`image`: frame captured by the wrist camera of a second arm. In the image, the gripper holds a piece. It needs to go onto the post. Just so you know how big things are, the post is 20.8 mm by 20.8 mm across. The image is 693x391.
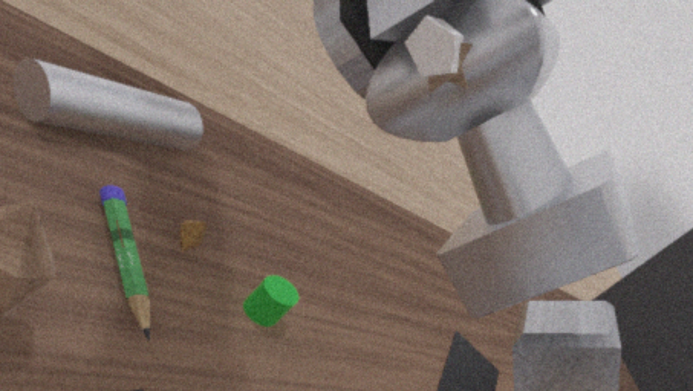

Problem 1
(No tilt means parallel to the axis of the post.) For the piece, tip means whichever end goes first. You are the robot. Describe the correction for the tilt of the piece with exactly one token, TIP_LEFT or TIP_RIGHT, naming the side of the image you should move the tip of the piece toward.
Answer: TIP_LEFT
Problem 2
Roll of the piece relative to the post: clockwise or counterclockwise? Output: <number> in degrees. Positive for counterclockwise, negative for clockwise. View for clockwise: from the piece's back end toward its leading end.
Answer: -3
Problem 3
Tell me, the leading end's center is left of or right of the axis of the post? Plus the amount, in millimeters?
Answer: Left, 2 mm
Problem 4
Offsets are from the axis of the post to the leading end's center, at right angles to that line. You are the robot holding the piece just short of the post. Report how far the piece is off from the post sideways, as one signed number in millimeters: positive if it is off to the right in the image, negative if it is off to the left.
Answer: -2 mm
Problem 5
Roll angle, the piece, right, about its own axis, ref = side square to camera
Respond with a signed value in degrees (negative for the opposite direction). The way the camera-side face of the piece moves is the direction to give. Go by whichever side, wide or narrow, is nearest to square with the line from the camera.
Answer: -12
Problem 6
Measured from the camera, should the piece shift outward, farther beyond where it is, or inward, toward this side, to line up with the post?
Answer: Outward
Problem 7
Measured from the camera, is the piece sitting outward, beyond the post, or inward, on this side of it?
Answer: Inward
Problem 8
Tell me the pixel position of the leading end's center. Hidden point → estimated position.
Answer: (556, 260)
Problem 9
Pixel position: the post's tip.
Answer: (566, 315)
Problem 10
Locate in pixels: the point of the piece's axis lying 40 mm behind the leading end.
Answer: (453, 26)
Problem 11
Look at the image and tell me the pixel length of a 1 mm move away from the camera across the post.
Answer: 1.9
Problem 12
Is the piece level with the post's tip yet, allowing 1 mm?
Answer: No
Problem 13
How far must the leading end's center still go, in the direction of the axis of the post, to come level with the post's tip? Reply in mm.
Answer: 14 mm
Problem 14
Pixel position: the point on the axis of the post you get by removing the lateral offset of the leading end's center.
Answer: (567, 250)
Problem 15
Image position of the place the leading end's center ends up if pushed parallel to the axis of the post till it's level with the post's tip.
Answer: (556, 329)
